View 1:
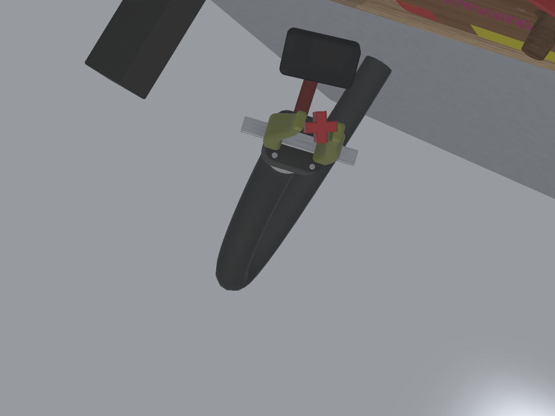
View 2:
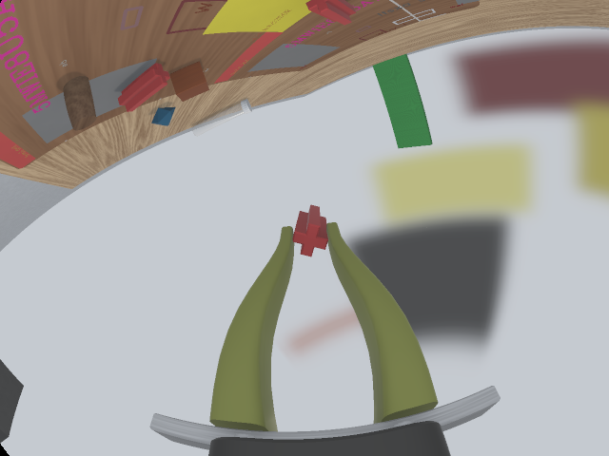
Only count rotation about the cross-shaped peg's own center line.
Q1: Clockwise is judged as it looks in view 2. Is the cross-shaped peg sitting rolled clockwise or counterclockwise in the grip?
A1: clockwise
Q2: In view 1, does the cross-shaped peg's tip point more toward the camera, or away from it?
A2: toward
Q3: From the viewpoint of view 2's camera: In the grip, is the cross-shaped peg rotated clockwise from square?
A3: yes
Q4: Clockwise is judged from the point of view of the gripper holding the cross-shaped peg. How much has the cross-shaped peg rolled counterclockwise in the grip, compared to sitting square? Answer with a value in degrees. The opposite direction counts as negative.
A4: -19
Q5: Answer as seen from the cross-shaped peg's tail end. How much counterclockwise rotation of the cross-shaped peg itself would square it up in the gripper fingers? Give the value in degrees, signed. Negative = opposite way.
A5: 19
